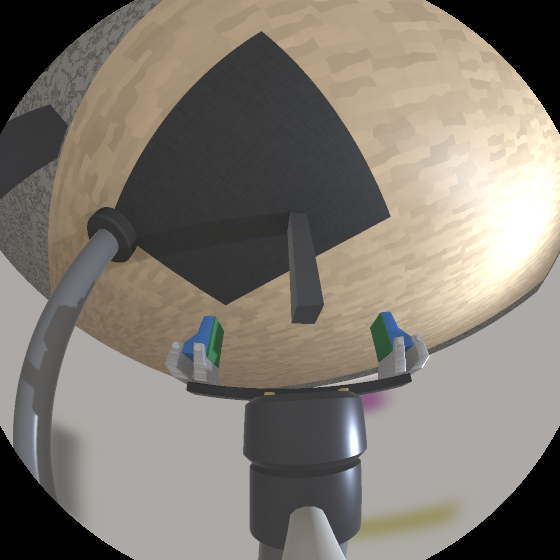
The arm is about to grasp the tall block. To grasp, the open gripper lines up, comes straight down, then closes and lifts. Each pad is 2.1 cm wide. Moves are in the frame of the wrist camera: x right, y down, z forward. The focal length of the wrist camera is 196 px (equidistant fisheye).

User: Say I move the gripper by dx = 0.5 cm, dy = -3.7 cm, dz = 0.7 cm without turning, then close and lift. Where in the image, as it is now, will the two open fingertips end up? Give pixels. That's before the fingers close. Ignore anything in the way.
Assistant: (228, 269) and (376, 267)

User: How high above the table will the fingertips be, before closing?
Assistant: 9.8 cm

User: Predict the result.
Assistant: It slips out as the fingers close.
